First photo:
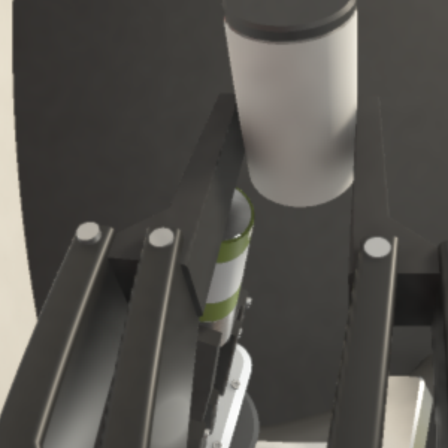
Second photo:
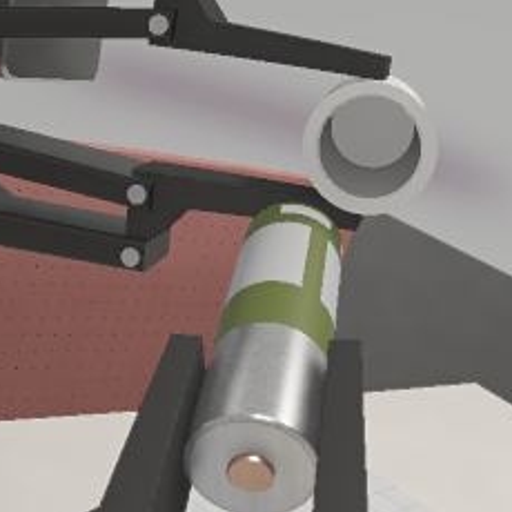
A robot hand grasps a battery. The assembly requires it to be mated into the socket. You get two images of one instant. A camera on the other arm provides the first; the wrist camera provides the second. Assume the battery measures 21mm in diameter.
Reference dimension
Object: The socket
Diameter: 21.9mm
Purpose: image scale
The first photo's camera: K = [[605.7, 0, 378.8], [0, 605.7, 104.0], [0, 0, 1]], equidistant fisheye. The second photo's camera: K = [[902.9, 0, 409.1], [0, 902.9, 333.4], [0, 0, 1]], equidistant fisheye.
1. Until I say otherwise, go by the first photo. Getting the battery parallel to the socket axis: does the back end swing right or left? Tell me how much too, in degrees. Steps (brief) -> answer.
Leading end at [215, 210]
50 mm back along its center line: [204, 299]
If it were straight, that would be at [243, 309]
The difference has a component of 36.5 px left
At about 3.02 px/mm, that's 36.5 / 3.02 = 12.1 mm
Its back end leans asin(12.1 / 50) = 14° that way, so its leading end points right
So: Right, 14°
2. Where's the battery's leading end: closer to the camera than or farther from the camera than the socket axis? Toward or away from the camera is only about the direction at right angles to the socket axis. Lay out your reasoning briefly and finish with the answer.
Leading end at [215, 210], socket at [303, 165]
Gap along the axis ≈ 5.2 mm
Pushed straight in, it lands at [212, 197]
Its miss has a component of 16.7 px closer to the camera
Scale that way ≈ 2.77 px/mm
Offset = 16.7 / 2.77 = 6.0 mm
So: Closer
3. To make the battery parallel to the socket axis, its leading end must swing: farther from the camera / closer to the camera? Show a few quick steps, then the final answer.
Leading end at [215, 210]
50 mm back along its center line: [204, 299]
If it were straight, that would be at [243, 309]
The difference has a component of 13.4 px farther from the camera
At about 2.55 px/mm, that's 13.4 / 2.55 = 5.3 mm
Its back end leans asin(5.3 / 50) = 6° that way, so its leading end points closer to the camera
So: Farther
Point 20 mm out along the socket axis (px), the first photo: [307, 213]
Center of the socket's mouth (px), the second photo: [369, 148]
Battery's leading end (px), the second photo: [293, 245]
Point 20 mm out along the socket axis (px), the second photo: [368, 161]
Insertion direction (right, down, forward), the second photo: [-0.03, -0.32, 0.95]
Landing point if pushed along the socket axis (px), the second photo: [295, 240]
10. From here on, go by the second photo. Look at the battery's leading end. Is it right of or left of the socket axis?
Left
